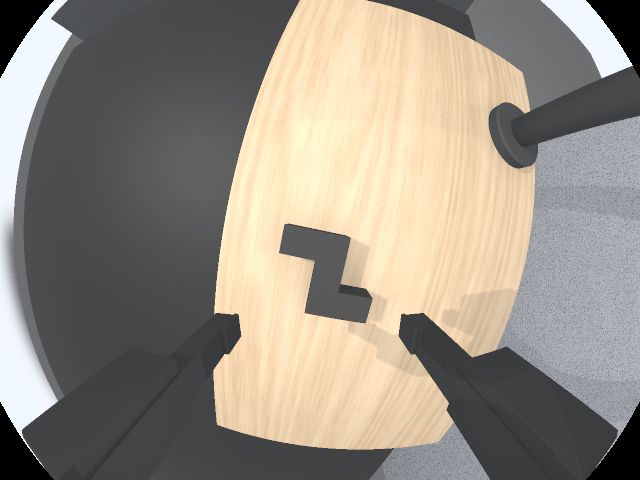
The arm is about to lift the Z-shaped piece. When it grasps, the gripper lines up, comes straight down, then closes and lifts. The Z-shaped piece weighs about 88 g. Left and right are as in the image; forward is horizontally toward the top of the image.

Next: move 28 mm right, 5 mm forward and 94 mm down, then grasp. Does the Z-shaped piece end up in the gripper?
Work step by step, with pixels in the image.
Open fingertips: [305, 274] and [394, 273]
Their height above the table: 16 mm
Way in: clear.
The fingers overlap it by 14 mm from their tips.
Width at the pads: 24 mm
Once gripped, the pads press on it head-on.
Weight: about 88 g
Center of mass: [326, 273], 1 mm horizontally from the middle of where it's gripped
The pads can hold that.
Answer: Yes.
